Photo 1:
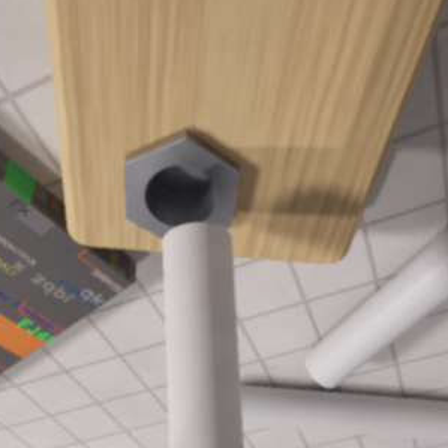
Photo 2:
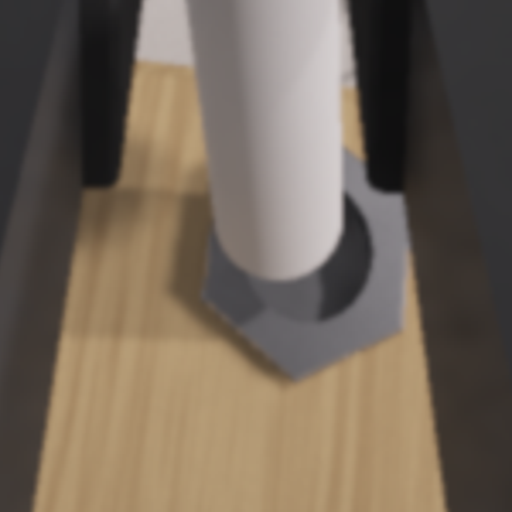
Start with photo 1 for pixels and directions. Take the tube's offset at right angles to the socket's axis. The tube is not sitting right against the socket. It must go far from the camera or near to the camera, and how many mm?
Near to the camera, by 2.4 mm.
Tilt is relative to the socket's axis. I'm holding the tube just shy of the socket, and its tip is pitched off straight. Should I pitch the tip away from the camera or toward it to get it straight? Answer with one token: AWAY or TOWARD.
AWAY
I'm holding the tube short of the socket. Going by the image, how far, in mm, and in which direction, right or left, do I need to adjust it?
3.3 mm, left
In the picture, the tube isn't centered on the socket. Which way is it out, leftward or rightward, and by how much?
Rightward, 3.3 mm
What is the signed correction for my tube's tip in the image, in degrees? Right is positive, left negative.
2°
